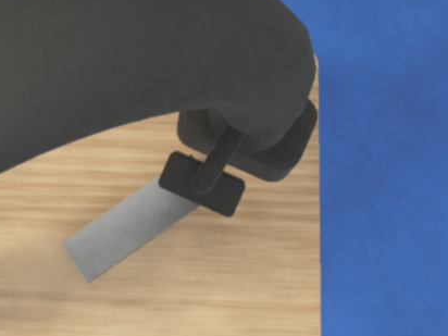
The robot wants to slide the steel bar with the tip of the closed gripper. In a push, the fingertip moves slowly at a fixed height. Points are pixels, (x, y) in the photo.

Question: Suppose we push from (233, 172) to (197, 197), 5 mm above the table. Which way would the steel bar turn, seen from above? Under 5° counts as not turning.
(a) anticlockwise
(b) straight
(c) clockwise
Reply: b
